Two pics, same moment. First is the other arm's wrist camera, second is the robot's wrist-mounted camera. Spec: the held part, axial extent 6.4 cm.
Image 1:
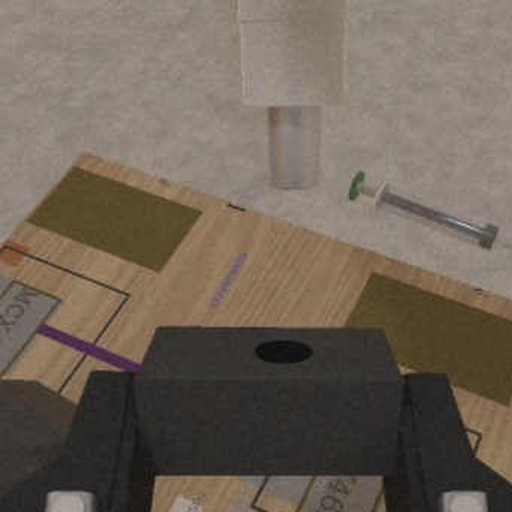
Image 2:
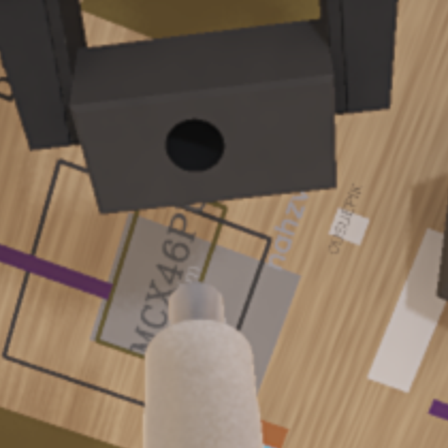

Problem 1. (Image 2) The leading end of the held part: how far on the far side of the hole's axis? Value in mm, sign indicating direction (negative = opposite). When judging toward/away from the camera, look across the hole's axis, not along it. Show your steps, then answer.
Image 2: tip at (195, 301), hole at (195, 146)
Image 1: tip at (294, 185), hole at (283, 351)
Let g be the gap along the axis, d the offset away from image 2's camera, and s the offset to the right in image 2
s ≈ 0.0 mm
In image 2 it looks 23.6 mm out along the axis: 0.54 g + 0.84 d = 23.6
In image 1 it looks 28.1 mm out along the axis: 0.91 g + 0.4 d + 0.05 s = 28.1
Solving: g = 25.8 mm, d = 11.5 mm
So: 11.5

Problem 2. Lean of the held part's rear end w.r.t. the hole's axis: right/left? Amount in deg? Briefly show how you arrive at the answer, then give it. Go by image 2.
Tip at (195, 301)
20 mm back along its center line: (200, 394)
If it were straight, that would be at (196, 392)
The difference has a component of 4.3 px right
At about 6.76 px/mm, that's 4.3 / 6.76 = 0.6 mm
Its rear end leans asin(0.6 / 20) = 2° that way, so its tip points left
So: 2° right

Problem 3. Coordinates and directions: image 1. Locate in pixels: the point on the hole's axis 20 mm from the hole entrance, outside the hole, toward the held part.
(285, 235)

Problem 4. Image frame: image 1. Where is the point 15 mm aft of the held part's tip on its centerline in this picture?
(293, 88)

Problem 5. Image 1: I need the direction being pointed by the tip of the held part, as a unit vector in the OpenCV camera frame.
[0.01, 0.90, 0.43]

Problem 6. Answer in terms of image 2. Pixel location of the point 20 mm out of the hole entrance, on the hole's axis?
(195, 219)

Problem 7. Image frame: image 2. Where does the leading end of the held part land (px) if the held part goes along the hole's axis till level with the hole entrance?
(195, 204)

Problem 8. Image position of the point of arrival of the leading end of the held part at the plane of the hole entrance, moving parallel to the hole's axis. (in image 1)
(291, 326)

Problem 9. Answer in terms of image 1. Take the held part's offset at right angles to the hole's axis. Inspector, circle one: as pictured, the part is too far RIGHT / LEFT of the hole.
Right
